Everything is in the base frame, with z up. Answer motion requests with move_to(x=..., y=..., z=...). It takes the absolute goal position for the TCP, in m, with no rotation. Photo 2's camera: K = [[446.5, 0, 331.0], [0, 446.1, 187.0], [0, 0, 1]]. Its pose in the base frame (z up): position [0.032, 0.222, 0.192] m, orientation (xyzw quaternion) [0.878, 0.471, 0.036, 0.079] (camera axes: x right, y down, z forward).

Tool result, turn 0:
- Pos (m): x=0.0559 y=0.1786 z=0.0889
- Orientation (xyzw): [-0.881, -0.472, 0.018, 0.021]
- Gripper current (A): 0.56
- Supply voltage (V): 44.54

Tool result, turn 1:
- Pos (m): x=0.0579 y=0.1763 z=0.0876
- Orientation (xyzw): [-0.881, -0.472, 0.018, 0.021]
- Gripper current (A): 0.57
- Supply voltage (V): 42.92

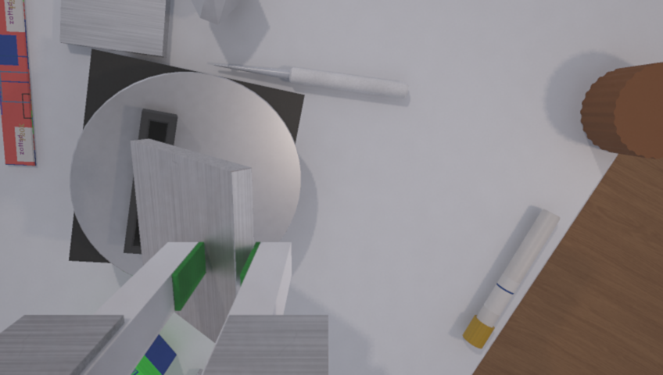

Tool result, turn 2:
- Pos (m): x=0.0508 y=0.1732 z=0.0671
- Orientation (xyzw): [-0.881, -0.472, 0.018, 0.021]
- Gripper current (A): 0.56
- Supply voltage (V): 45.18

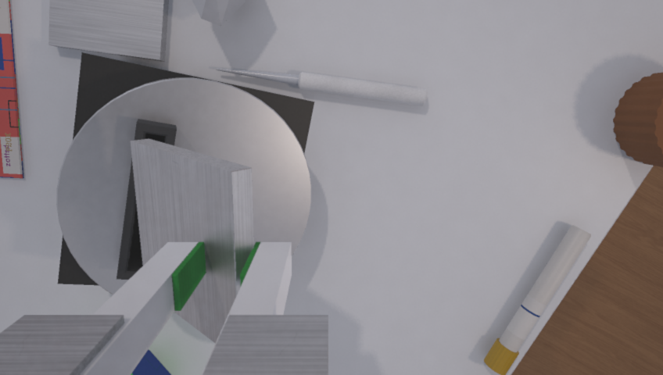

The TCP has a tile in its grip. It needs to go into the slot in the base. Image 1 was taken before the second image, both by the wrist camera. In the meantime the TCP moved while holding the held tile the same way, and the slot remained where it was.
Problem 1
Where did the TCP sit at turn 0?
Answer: x=0.0559 y=0.1786 z=0.0889
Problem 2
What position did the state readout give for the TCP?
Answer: x=0.0508 y=0.1732 z=0.0671
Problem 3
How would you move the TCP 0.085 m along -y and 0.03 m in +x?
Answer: move_to(x=0.0808, y=0.0882, z=0.0671)
